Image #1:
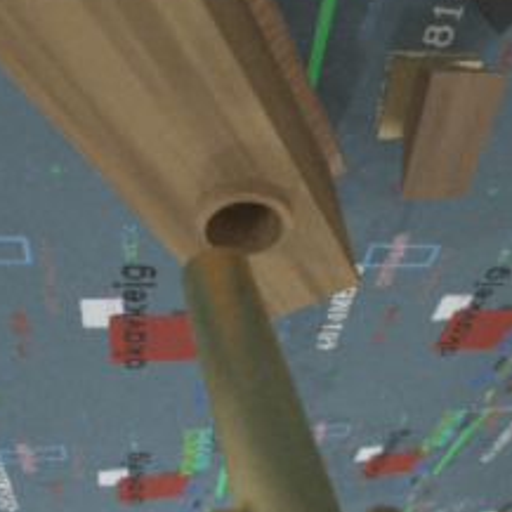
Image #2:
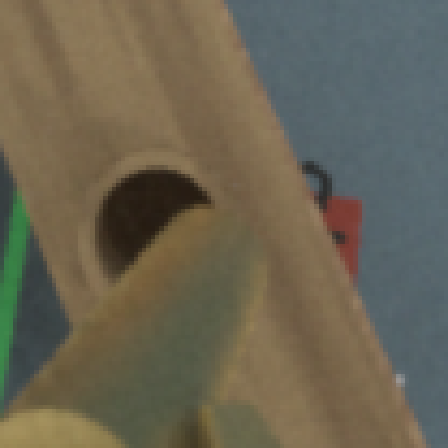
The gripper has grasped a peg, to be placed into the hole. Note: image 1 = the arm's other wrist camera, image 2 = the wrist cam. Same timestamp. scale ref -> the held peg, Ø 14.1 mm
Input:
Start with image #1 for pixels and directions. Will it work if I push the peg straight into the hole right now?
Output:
No. Tilt the peg's tail end 11° left and 4° to the far side, pivoting on its leading end. Move the peg 7 mm right and 1 mm to the far side. Then push it straight in.
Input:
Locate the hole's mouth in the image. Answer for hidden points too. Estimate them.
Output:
[244, 230]
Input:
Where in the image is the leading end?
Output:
[215, 272]
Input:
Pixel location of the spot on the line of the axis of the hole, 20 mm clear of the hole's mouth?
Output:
[250, 303]
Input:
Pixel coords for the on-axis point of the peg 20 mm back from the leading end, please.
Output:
[239, 352]
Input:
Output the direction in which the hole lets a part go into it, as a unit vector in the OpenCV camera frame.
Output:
[-0.18, -0.65, 0.74]
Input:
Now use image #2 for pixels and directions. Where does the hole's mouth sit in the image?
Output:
[157, 236]
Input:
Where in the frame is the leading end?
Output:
[209, 267]
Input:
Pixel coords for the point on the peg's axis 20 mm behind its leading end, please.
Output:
[179, 319]
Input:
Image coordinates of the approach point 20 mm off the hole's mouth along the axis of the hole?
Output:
[155, 266]
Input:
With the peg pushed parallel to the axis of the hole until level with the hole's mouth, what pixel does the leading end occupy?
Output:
[206, 248]
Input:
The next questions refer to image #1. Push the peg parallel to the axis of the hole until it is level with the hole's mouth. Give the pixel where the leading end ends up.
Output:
[214, 227]
